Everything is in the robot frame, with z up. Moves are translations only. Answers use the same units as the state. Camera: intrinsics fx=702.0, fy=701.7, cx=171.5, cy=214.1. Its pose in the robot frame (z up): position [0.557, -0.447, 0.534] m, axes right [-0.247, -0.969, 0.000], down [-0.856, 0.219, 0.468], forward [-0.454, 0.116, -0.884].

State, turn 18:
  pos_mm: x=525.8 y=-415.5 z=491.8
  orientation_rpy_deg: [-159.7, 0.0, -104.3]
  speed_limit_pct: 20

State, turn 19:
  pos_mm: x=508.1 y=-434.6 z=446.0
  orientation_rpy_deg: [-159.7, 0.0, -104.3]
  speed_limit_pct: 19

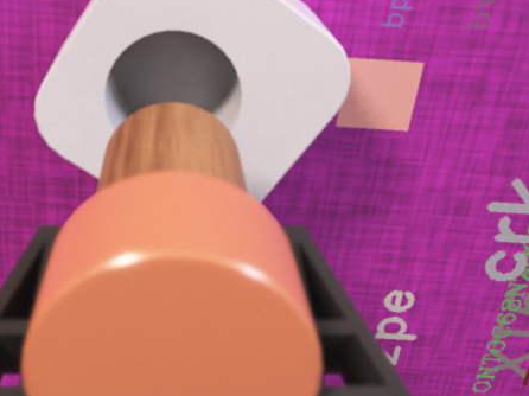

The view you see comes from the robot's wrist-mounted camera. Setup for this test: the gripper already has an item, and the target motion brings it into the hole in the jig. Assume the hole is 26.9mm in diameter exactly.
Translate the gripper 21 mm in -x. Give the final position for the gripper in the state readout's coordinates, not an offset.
x=487.1 y=-434.6 z=446.0
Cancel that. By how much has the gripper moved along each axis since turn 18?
x=-17.7 y=-19.1 z=-45.8
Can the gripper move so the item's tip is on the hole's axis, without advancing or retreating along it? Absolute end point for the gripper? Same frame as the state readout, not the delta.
x=514.1 y=-436.3 z=446.0
